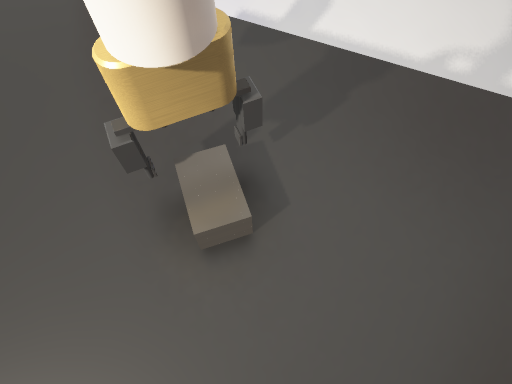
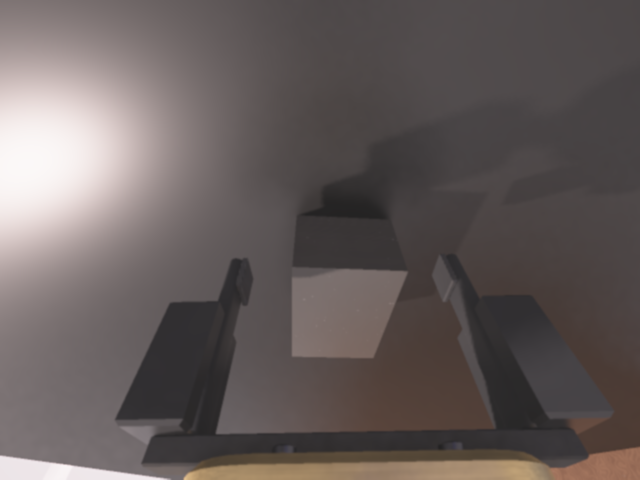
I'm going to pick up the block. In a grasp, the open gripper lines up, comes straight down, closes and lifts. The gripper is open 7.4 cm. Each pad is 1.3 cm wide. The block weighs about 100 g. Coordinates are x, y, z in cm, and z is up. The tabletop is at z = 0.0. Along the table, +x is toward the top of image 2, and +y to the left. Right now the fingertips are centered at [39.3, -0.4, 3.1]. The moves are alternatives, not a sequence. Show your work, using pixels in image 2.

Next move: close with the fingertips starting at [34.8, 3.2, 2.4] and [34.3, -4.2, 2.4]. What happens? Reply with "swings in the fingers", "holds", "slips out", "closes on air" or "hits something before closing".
Open fingertips: [269, 317] and [408, 320]
Their height above the table: 2.4 cm
Way in: clear.
The fingers overlap it by 1.0 cm from their tips.
Width at the pads: 4.4 cm
Once gripped, the pads press on it head-on.
Weight: about 100 g
Center of mass: [338, 292], 1.2 cm horizontally from the middle of where it's gripped
The pads can hold that.
Answer: holds

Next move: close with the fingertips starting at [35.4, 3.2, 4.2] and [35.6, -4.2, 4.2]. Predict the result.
Open fingertips: [262, 341] and [422, 338]
Their height above the table: 4.2 cm
Way in: clear.
Between the pads: nothing. They close 0.8 cm short of it.
Answer: The fingers miss it, and close on air.

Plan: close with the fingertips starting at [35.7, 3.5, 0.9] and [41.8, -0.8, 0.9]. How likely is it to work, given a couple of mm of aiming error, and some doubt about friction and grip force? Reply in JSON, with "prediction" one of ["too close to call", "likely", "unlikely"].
Open fingertips: [266, 282] and [354, 184]
Their height above the table: 0.9 cm
Way in: clear.
The fingers overlap it by 2.5 cm from their tips.
They meet a corner or a slope.
That's too steep for friction to hold.
Answer: {"prediction": "unlikely"}

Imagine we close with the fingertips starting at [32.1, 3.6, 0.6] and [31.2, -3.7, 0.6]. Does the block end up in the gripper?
Open fingertips: [271, 317] and [384, 323]
Their height above the table: 0.6 cm
Way in: clear.
The fingers overlap it by 2.7 cm from their tips.
Width at the pads: 4.2 cm
Once gripped, the pads press on it about 5° from head-on.
Weight: about 100 g
Center of mass: [338, 292], 3.7 cm horizontally from the middle of where it's gripped
The pads can hold that.
Answer: Yes

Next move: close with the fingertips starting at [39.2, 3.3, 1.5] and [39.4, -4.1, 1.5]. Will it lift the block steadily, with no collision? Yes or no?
Open fingertips: [257, 241] and [423, 238]
Their height above the table: 1.5 cm
Way in: clear.
The fingers overlap it by 1.9 cm from their tips.
Width at the pads: 4.5 cm
Once gripped, the pads press on it head-on.
Weight: about 100 g
Center of mass: [338, 292], 3.4 cm horizontally from the middle of where it's gripped
The pads can hold that.
Answer: Yes
